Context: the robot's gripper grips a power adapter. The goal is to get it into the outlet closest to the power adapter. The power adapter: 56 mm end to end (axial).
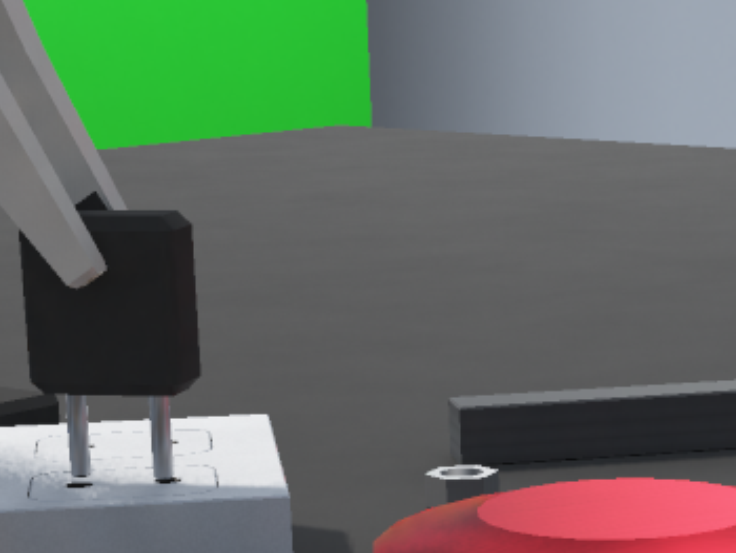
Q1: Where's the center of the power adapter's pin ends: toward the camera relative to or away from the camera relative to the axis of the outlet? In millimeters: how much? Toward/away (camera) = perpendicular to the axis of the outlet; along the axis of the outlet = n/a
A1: Unclear from this view: somewhere between 8.0 mm toward and 2.0 mm away. A closer look or another angle would help.

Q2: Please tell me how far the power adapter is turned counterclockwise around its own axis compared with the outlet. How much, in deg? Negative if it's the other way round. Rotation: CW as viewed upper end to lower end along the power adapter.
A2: -22

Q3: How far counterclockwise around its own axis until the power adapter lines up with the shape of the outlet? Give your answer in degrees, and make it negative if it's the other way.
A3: 22

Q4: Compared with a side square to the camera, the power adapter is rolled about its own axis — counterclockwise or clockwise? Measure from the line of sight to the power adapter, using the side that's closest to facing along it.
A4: Clockwise
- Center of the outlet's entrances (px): x=123, y=482
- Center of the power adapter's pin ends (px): x=122, y=477
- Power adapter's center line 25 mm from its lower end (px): x=114, y=361
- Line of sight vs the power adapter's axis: 79°
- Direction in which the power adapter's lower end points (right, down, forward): [0.02, 0.96, 0.28]
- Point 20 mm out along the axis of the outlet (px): x=117, y=390
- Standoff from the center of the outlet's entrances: 1.2 mm
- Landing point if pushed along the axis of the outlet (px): x=122, y=482
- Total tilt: 0°
